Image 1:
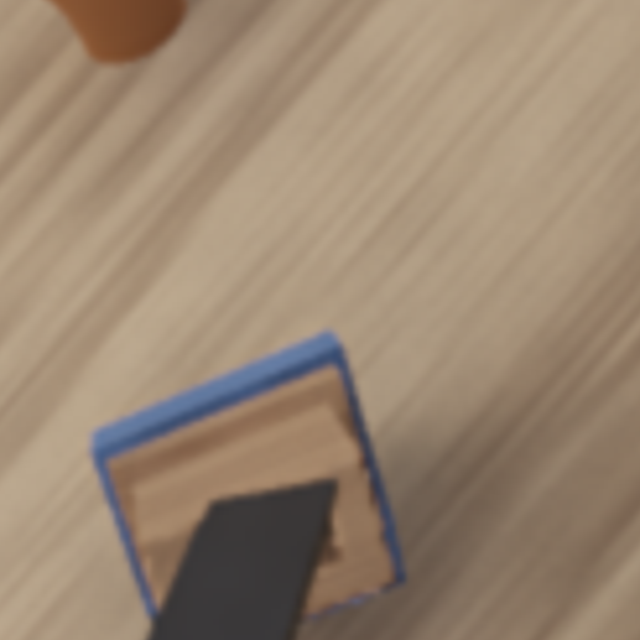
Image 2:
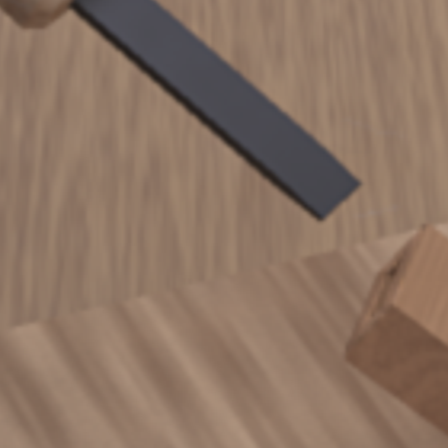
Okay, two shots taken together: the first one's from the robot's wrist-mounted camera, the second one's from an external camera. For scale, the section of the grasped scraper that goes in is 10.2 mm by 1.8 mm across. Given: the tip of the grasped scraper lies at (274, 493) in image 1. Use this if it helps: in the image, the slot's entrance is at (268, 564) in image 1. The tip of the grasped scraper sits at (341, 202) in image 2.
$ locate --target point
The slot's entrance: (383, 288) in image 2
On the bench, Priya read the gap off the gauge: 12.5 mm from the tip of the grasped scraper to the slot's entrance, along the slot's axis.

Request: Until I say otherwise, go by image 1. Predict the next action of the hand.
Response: Swing the grasped scraper's rear end 11 deg right and 10 deg up in the image, pivoting on its tip. Twist it 9 deg counterclockwise, as seen from its rear end. Shift the grasped scraper 1.4 mm right and 8.5 mm down in the image. Then guide it straight in.
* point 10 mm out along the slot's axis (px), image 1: (277, 592)
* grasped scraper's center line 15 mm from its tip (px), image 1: (245, 570)
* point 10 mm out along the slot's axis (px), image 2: (324, 244)
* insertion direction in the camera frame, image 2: [0.78, 0.61, 0.17]
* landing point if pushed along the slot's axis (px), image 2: (416, 258)
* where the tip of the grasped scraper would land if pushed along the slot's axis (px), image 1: (262, 464)
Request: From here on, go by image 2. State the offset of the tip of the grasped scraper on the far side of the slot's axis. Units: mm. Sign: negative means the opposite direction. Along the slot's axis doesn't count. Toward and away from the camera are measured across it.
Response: -6.5
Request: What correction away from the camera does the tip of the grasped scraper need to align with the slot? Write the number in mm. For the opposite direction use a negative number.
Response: 6.5
